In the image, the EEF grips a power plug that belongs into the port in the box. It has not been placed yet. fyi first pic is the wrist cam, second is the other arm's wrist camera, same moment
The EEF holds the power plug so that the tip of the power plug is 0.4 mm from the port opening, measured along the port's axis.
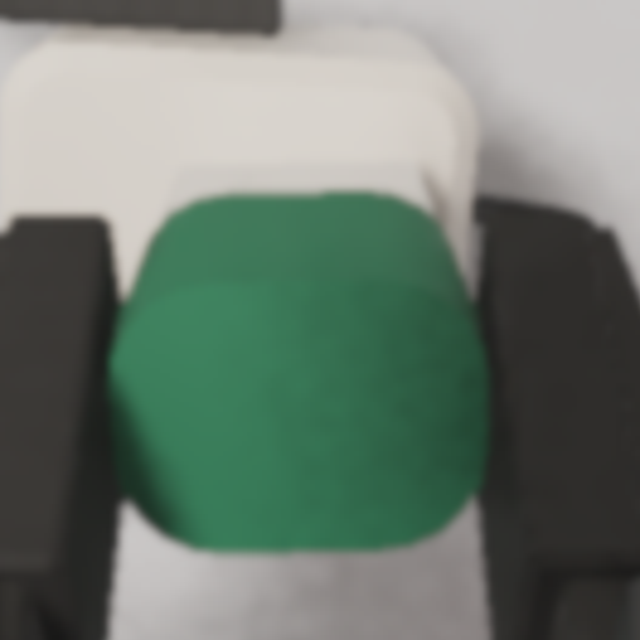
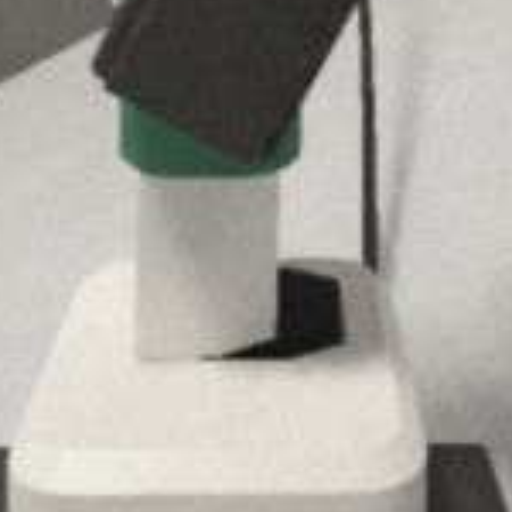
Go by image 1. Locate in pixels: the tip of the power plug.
(299, 242)

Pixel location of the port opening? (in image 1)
(296, 324)

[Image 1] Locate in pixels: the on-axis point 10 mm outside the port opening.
(299, 370)

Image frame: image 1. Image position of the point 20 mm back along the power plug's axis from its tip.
(299, 336)

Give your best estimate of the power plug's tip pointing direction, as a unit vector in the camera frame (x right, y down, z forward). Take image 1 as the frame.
[-0.01, -0.32, 0.95]

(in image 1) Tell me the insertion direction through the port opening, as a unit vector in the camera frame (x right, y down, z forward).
[-0.03, -0.29, 0.96]

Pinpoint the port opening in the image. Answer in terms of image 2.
(275, 309)

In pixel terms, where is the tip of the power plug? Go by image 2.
(204, 306)

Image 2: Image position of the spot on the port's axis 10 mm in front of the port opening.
(276, 199)

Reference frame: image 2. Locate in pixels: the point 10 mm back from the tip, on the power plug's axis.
(207, 196)

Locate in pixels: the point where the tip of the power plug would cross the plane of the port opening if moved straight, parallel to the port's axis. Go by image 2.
(204, 311)

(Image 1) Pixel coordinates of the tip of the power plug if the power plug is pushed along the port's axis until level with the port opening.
(298, 240)

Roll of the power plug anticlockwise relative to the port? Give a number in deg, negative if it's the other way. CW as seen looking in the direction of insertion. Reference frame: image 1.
5

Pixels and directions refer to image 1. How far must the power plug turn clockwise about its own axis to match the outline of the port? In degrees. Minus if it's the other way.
5

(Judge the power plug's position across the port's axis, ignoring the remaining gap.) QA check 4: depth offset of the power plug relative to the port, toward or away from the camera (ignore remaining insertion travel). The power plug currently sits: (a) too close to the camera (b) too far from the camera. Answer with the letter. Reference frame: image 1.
a

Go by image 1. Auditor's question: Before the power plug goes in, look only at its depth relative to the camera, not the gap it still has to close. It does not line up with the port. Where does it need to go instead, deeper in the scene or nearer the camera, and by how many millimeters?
Deeper in the scene, 6.3 mm

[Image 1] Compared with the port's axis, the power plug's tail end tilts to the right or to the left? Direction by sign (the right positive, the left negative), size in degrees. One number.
-1
